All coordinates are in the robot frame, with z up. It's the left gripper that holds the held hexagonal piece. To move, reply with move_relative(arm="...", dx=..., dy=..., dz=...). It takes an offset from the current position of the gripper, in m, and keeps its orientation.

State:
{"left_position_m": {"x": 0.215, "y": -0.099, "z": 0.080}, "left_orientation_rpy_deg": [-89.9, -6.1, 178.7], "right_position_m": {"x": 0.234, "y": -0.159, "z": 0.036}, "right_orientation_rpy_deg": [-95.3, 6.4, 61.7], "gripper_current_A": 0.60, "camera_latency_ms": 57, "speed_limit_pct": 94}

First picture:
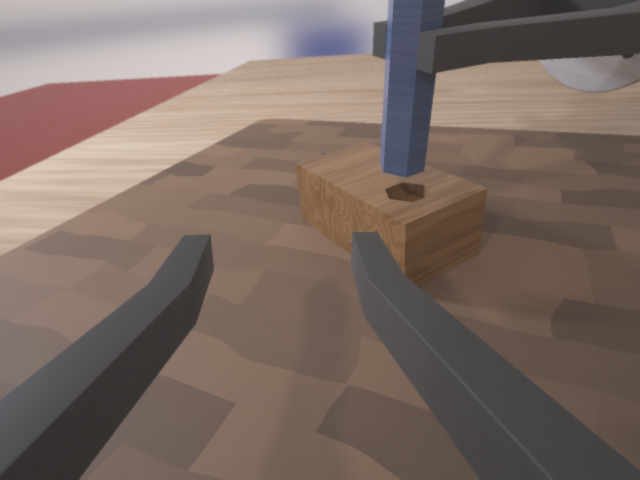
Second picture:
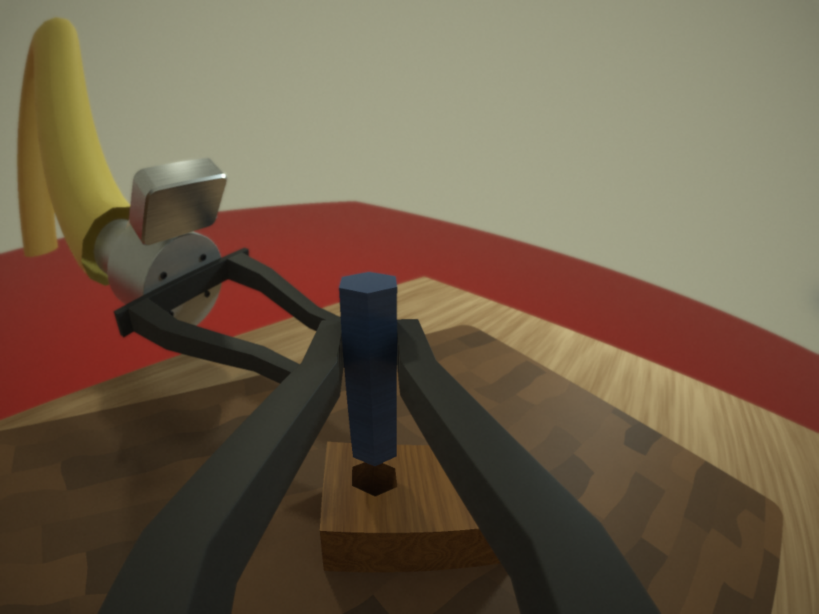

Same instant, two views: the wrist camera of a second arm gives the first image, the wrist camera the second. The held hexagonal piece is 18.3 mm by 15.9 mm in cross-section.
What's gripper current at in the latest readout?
0.60 A
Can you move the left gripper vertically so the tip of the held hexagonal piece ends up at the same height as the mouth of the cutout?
move_relative(arm="left", dx=0.000, dy=0.000, dz=-0.012)
